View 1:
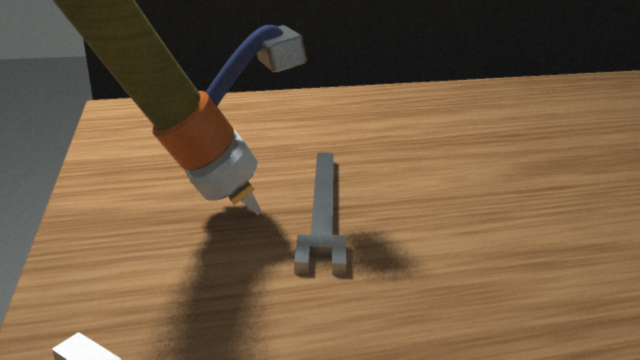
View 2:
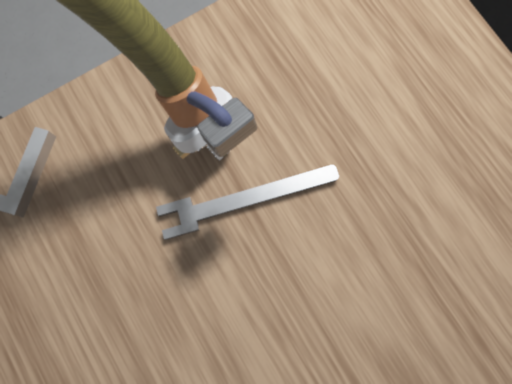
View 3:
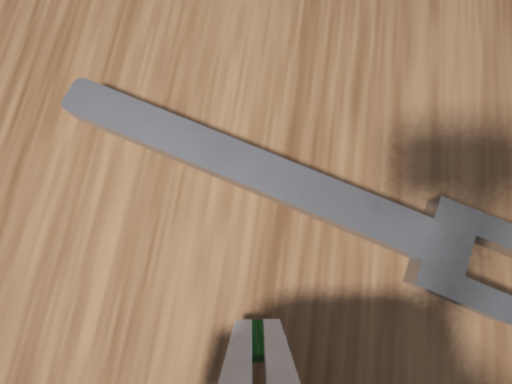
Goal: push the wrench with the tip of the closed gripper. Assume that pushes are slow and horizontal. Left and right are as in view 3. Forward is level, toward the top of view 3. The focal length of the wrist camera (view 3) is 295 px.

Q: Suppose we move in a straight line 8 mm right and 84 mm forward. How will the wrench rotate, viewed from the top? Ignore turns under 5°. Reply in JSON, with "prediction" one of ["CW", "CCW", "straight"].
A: {"prediction": "CW"}
